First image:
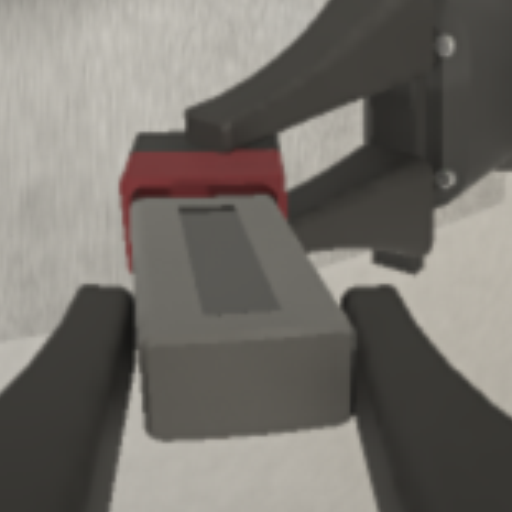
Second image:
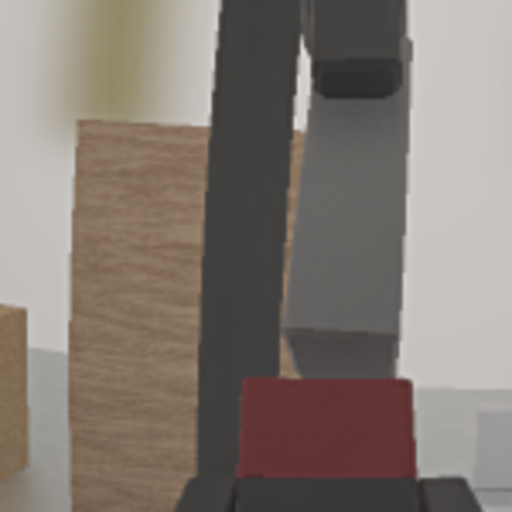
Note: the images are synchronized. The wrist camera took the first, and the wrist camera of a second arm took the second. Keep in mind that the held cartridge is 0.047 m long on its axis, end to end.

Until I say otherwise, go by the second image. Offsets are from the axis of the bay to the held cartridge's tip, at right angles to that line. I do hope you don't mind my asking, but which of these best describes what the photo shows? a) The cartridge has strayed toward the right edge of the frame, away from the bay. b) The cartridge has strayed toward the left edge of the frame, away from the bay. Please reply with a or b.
a

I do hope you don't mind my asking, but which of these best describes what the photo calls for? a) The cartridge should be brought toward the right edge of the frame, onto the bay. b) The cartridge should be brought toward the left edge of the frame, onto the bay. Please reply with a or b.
b

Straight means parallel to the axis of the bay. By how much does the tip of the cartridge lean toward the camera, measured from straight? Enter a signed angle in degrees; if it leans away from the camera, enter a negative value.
-8.1°

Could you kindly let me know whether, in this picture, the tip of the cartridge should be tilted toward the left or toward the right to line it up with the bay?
The tip should be tilted toward the right.

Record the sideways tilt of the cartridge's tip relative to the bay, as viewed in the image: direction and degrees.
Left, 4.9°

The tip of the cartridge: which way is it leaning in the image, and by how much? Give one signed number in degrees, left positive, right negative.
4.9°
